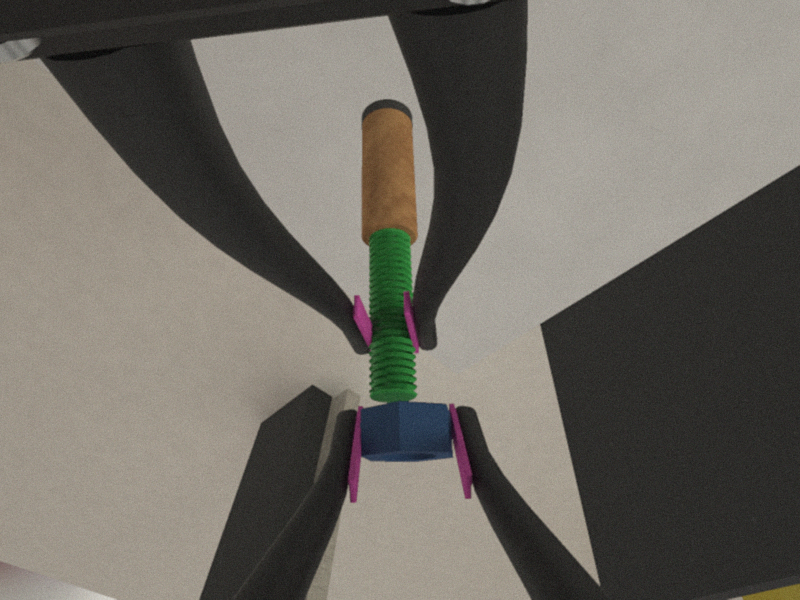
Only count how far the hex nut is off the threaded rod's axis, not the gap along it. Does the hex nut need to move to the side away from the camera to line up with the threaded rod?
Yes
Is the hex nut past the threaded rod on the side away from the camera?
No
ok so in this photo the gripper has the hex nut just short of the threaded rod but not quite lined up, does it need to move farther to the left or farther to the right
farther to the left
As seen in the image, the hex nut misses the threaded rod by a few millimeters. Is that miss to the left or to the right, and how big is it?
To the right, 3.1 mm
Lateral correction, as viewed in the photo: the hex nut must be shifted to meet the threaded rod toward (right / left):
Left
